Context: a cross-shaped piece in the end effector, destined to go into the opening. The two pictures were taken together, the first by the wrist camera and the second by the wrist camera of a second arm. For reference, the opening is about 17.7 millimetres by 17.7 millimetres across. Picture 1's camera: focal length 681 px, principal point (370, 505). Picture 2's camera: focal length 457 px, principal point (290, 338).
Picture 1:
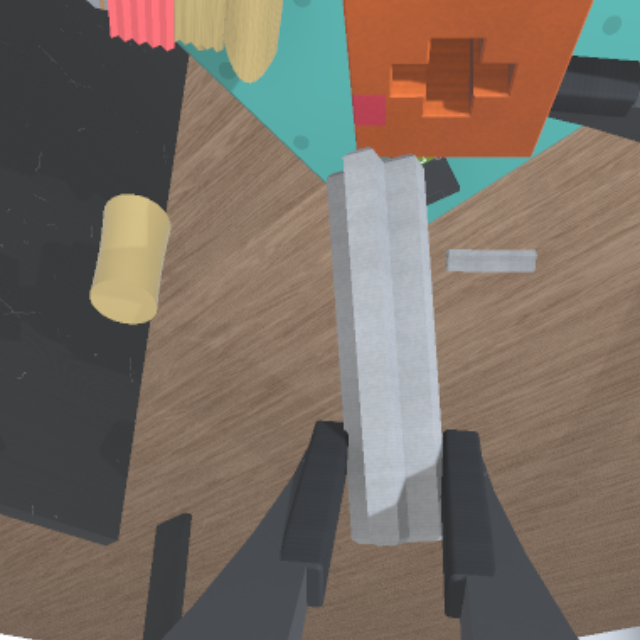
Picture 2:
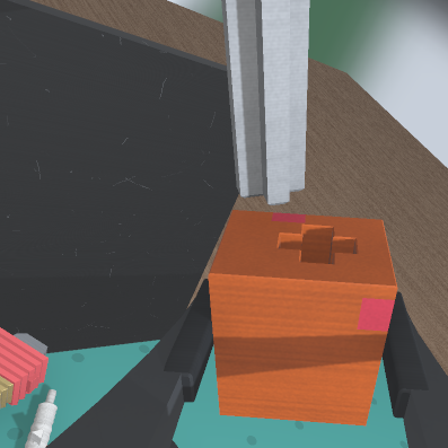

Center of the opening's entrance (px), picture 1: (451, 80)
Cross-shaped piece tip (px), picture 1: (374, 167)
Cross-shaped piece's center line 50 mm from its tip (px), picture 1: (395, 467)
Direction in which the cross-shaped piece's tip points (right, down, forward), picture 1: [-0.07, -1.00, -0.02]
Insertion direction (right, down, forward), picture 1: [0.01, -1.00, 0.01]
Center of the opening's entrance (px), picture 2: (317, 242)
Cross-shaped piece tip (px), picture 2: (270, 191)
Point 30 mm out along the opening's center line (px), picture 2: (330, 99)
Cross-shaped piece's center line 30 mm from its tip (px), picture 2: (266, 47)
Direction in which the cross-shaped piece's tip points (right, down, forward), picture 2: [0.00, 0.72, 0.70]
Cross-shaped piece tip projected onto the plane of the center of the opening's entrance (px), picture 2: (270, 217)
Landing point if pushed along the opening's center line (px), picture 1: (375, 127)

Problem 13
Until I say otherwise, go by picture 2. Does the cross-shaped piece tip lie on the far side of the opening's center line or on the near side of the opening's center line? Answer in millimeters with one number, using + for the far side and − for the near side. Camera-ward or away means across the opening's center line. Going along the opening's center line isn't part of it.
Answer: +12.0

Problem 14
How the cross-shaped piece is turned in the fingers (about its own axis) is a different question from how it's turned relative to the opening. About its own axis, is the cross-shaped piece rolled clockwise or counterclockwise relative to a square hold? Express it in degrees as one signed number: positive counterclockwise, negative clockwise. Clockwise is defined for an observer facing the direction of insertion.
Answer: +19

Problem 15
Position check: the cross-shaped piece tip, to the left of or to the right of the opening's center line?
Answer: Left

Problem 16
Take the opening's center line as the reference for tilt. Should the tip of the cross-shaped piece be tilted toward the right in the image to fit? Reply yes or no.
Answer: no

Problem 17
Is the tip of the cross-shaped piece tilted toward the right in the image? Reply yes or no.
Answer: yes

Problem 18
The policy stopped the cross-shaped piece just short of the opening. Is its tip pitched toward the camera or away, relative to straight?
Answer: Its tip is pitched away from the camera.

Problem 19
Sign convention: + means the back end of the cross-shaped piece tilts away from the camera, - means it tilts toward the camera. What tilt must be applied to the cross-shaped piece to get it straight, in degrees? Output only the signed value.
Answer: +5

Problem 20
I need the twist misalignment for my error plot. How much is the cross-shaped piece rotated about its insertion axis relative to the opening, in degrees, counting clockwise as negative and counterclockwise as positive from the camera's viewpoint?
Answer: 19°

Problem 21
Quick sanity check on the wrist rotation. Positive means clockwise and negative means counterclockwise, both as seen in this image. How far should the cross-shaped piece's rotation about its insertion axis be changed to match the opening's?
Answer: 19°

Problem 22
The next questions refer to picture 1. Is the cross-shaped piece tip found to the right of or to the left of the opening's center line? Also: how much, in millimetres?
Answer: Left, 11.9 mm

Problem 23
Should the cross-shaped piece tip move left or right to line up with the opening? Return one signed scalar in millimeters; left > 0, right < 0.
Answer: -11.9
